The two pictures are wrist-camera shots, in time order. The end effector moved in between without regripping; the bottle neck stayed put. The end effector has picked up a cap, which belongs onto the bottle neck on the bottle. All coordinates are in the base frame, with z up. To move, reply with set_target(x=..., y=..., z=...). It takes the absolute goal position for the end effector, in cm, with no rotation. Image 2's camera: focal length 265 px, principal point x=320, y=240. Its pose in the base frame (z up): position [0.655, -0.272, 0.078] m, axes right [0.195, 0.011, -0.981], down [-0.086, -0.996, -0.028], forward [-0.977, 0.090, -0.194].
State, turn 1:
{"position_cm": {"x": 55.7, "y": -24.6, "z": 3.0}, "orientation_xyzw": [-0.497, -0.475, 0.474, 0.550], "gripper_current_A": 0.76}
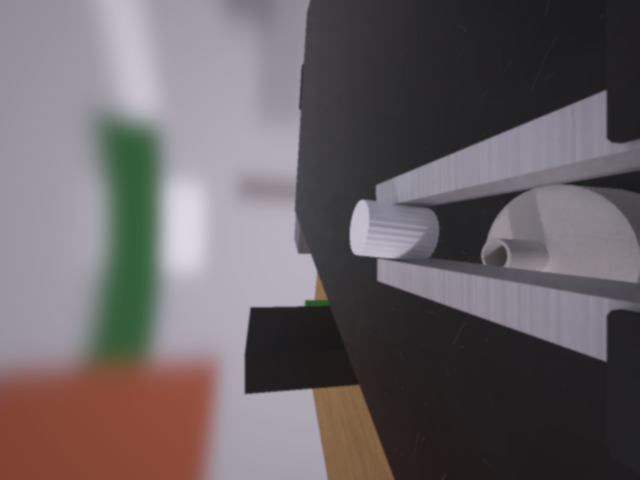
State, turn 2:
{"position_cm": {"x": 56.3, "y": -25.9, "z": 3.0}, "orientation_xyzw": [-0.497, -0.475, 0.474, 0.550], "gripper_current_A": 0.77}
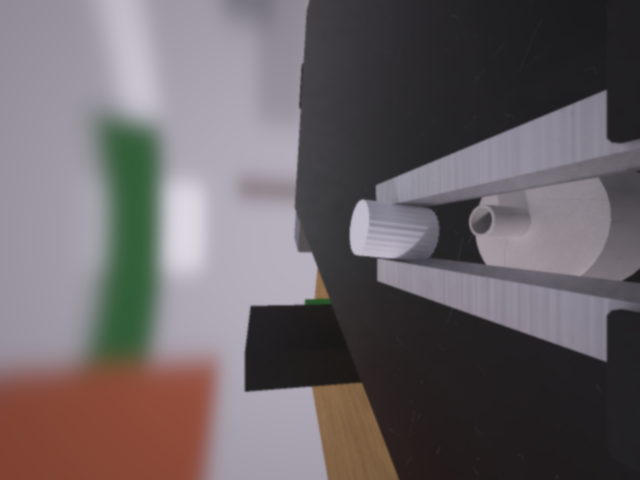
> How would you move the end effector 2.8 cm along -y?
set_target(x=56.3, y=-28.7, z=3.0)
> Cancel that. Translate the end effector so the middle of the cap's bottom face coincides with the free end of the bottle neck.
set_target(x=55.8, y=-25.2, z=0.2)
